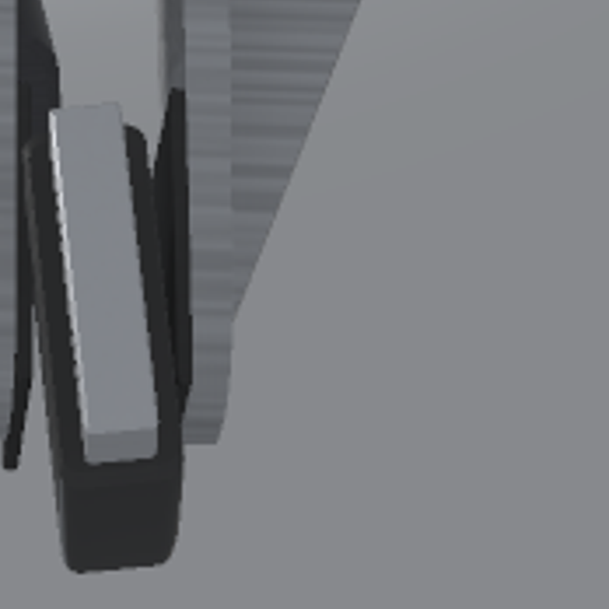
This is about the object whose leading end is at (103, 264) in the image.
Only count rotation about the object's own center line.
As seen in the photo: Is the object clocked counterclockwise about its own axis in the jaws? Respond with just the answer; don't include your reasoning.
yes
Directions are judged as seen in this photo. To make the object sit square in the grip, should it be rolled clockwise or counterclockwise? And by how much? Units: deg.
6° clockwise
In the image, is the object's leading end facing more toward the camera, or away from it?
toward
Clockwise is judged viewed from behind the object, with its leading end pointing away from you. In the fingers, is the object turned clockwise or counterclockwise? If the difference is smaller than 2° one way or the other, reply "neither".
clockwise
